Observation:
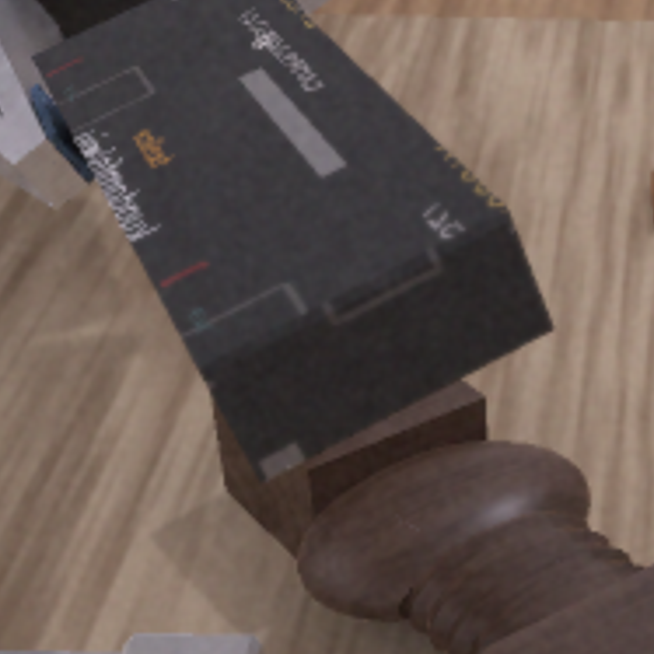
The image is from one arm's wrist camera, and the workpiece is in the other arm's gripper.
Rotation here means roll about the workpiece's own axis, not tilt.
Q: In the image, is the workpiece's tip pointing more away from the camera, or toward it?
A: toward
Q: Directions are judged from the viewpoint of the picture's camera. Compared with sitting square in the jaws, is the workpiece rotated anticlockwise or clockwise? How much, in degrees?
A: clockwise, 13 degrees
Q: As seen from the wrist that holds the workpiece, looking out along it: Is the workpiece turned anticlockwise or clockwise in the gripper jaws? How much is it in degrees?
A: anticlockwise, 13 degrees
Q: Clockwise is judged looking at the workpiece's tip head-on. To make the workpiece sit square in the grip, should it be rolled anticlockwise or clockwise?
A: anticlockwise
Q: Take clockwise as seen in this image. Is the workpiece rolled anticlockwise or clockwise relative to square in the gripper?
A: clockwise
